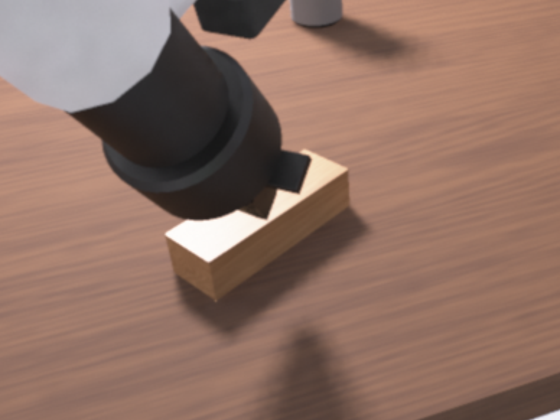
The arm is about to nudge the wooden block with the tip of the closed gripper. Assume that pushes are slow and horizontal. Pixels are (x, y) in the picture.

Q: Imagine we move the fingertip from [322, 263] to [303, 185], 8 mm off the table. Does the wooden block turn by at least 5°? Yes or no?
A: Yes
